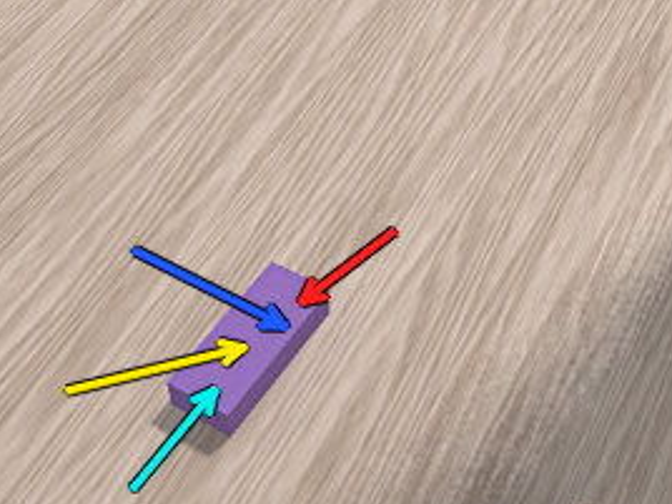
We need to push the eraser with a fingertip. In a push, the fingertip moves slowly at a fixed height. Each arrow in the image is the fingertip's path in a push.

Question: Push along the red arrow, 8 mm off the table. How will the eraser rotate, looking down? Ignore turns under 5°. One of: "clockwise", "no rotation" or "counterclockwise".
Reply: no rotation
